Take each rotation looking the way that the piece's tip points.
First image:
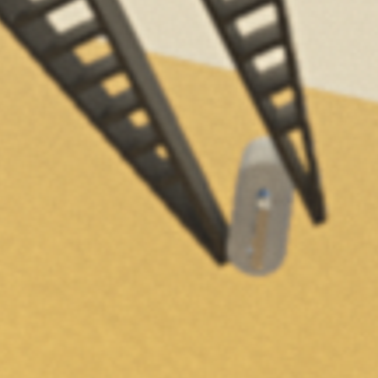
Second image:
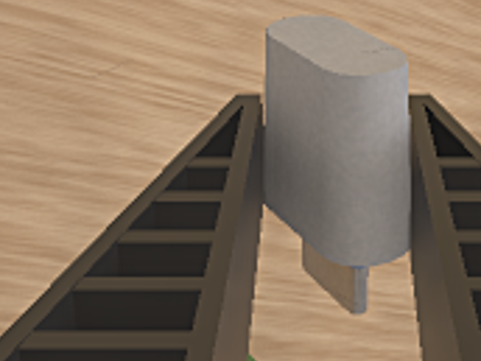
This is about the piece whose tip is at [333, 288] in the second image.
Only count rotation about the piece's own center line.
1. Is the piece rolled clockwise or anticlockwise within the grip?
anticlockwise
